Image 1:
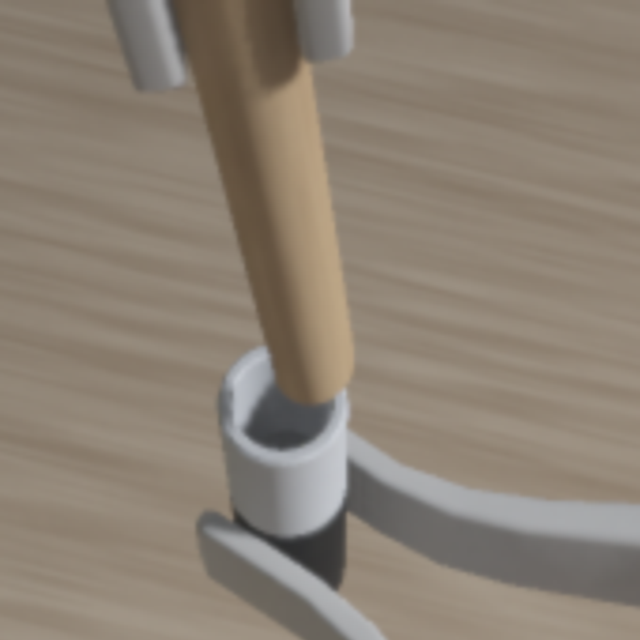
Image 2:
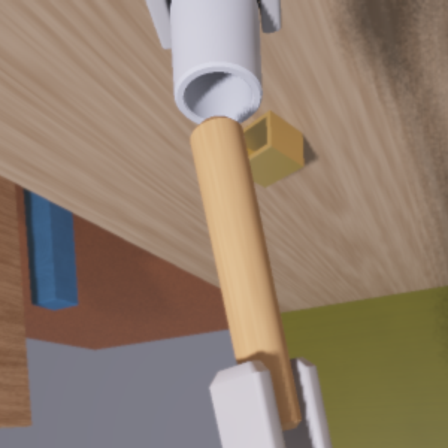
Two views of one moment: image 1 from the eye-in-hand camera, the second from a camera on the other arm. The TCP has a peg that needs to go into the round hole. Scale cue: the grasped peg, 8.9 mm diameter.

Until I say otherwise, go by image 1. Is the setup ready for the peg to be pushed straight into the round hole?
No. Tilt the peg's rear end 7° right and 6° away from the camera, pivoting on its tip. Move the peg 3.9 mm left and 2.8 mm away from the camera. Then push it straight in.
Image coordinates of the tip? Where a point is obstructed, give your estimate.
[315, 369]
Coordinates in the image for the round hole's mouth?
[281, 401]
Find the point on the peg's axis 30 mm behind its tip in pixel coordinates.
[264, 130]
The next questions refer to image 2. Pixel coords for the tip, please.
[215, 129]
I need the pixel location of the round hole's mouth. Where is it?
[218, 99]
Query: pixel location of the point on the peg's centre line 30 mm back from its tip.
[253, 312]
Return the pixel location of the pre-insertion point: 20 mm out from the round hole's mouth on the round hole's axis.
[224, 218]
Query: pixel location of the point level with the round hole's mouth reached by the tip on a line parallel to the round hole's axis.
[212, 78]
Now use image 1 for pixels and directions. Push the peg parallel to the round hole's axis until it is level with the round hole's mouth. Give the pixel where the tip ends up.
[316, 422]
